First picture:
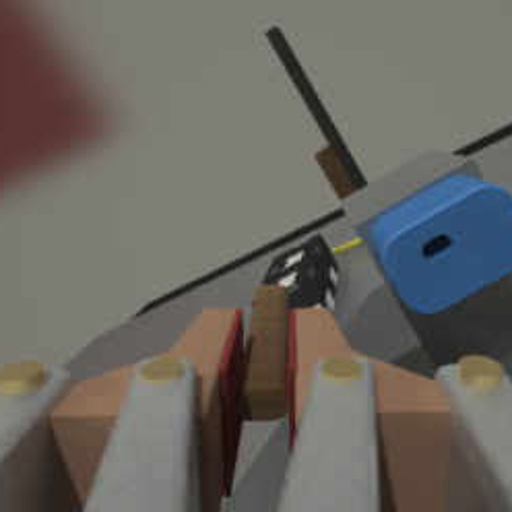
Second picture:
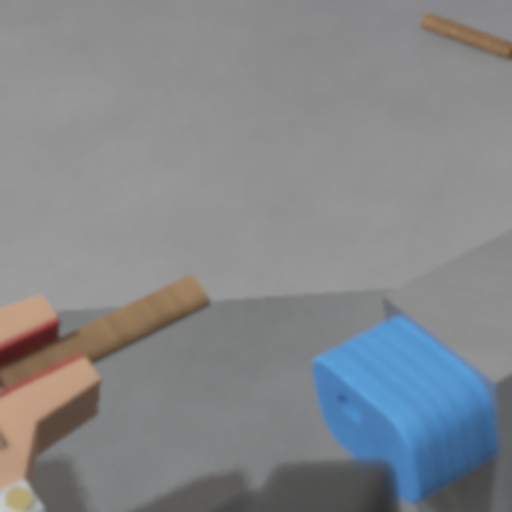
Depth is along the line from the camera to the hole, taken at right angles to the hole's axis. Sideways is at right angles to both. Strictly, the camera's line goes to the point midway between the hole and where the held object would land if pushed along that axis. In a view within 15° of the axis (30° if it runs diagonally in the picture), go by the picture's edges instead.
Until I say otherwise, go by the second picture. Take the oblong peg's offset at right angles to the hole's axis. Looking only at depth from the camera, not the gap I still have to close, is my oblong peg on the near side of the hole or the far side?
It's on the far side.
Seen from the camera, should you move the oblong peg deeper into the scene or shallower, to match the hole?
Shallower
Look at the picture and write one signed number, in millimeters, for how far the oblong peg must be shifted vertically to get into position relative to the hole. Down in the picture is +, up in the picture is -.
+34.7 mm
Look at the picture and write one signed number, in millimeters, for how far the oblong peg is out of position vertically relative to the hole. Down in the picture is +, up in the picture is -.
-34.7 mm
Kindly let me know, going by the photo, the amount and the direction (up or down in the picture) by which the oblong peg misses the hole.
Up, 34.7 mm
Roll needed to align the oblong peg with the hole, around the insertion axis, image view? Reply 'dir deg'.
ccw 31
